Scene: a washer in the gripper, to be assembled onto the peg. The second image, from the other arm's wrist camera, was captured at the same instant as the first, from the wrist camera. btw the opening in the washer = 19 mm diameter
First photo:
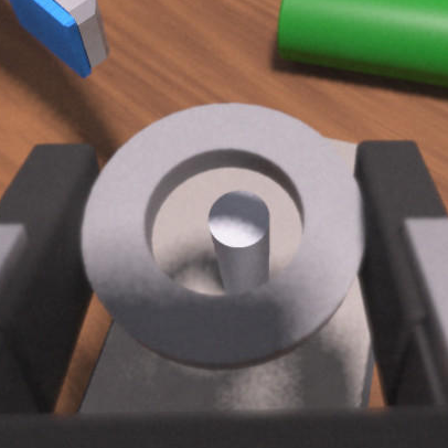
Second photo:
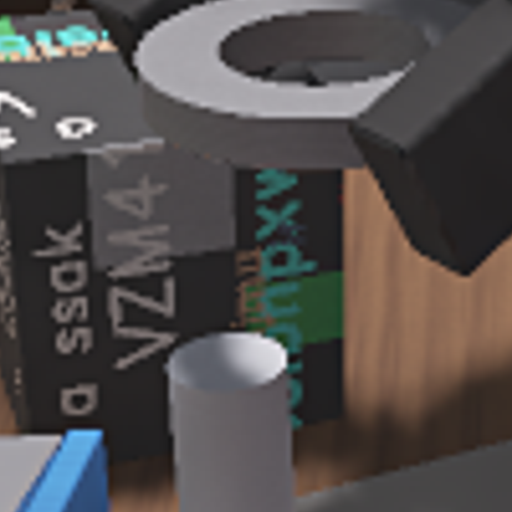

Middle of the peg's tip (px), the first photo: x=239, y=218
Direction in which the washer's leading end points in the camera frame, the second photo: [-0.02, 0.90, 0.43]
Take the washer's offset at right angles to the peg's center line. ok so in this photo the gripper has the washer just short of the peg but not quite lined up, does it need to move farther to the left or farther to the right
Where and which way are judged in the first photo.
farther to the right
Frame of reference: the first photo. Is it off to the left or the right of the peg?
left
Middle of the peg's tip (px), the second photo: x=227, y=361
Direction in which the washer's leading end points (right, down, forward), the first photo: [-0.01, 0.48, 0.88]
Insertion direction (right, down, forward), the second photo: [-0.02, 0.91, 0.42]
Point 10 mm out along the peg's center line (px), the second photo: x=220, y=264
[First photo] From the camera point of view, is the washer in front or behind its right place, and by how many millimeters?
In front, 12 mm
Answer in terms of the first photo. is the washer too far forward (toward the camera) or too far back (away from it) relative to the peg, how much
too far forward, 12 mm
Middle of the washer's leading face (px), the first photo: x=227, y=232
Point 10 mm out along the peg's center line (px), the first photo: x=236, y=192
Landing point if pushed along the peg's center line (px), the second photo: x=336, y=321
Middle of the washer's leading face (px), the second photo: x=326, y=96
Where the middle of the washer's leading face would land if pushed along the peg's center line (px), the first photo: x=236, y=285
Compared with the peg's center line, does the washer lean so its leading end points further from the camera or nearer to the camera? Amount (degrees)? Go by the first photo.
Nearer, 1 degree
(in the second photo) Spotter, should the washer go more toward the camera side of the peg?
Yes
